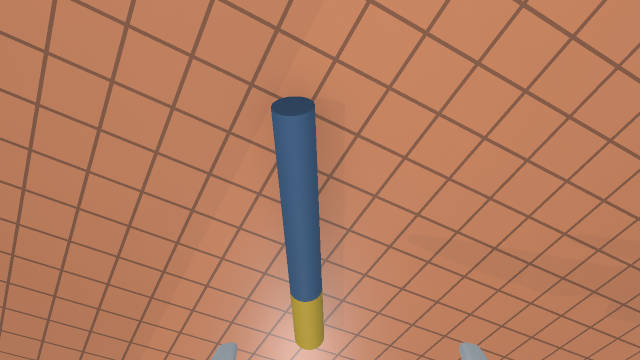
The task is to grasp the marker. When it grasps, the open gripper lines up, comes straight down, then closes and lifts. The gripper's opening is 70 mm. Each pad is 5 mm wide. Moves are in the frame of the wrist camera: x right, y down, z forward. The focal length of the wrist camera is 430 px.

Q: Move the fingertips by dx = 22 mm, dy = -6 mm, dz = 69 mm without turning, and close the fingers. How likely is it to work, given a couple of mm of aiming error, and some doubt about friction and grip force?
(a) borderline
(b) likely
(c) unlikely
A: c
